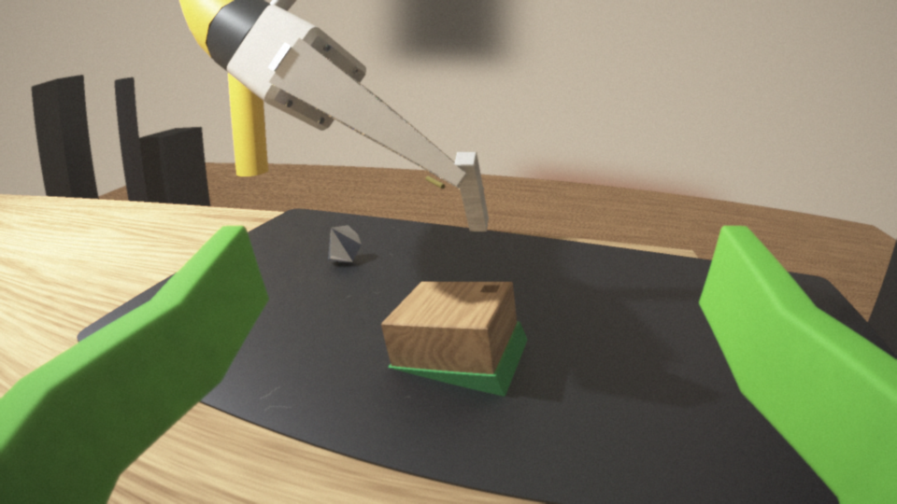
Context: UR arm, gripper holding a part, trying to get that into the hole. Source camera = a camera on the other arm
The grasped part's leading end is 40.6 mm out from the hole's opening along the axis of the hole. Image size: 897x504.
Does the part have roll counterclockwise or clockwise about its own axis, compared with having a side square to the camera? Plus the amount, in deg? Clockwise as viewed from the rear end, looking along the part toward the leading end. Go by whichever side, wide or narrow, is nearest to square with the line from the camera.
Unclear from this view: somewhere between 37° clockwise and 9° clockwise. A closer look or another angle would help.
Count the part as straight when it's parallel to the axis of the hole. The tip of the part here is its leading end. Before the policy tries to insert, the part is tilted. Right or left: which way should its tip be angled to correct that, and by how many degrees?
Left, 2 degrees
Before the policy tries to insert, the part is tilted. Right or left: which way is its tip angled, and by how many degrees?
Right, 2 degrees
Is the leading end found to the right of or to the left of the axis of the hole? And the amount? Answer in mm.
Left, 1.3 mm
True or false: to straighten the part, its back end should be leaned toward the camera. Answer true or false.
false
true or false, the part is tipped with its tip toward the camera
false
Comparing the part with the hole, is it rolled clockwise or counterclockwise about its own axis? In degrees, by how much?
Can't tell exactly from this view: somewhere between 15° clockwise and 13° counterclockwise. I'd look again from closer, or from another side.
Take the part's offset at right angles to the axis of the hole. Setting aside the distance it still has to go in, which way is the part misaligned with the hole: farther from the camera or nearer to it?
Nearer
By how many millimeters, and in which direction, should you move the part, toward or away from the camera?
4.2 mm away from the camera
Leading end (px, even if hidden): (479, 225)
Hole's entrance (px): (490, 288)
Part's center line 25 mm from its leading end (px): (473, 194)
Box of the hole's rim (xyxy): [479, 284, 500, 292]
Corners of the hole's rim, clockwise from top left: (484, 284), (500, 284), (496, 292), (479, 292)
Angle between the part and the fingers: 76°
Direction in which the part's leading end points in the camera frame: [0.18, 0.58, 0.79]
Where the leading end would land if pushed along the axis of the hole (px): (488, 291)
